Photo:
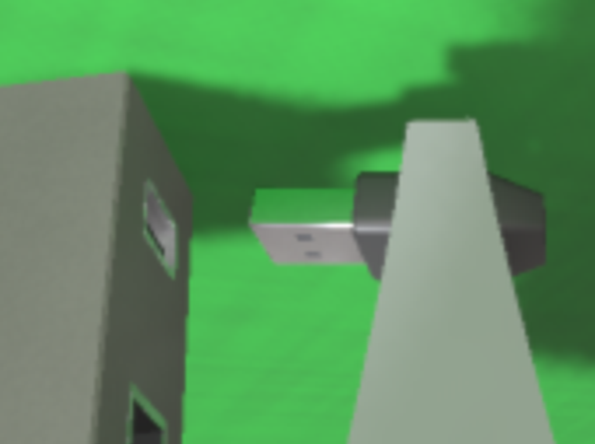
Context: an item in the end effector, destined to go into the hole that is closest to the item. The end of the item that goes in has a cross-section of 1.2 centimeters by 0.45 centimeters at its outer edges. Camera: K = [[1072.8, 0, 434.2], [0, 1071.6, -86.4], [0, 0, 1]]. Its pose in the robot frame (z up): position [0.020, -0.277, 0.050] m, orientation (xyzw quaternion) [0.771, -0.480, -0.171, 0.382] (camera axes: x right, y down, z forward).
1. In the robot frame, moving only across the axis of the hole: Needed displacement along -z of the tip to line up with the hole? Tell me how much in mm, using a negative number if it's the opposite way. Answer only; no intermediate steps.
+1.2
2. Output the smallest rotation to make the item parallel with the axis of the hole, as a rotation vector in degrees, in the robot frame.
[8, 5, -3]
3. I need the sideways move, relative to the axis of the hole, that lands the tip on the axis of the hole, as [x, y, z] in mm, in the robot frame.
[-0.1, 0.0, -1.2]
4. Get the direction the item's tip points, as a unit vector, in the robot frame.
[-0.57, 0.81, -0.17]
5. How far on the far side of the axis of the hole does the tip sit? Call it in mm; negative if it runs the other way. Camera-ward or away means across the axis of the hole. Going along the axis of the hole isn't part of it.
-0.6
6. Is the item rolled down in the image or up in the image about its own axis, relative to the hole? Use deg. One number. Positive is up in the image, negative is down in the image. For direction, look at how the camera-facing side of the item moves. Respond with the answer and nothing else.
-2
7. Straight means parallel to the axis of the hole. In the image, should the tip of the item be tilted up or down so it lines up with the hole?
down
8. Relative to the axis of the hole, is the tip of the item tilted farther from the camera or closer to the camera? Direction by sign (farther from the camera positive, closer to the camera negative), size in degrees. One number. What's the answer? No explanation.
+7
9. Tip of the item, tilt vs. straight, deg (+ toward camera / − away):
-7°
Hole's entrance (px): [160, 230]
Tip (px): [263, 226]
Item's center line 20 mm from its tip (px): [434, 228]
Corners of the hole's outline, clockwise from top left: [148, 184], [175, 232], [173, 273], [144, 228]
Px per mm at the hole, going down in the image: 8.9
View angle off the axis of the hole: 76°
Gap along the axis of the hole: 12.0 mm
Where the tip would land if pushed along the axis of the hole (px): [160, 239]
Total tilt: 10°
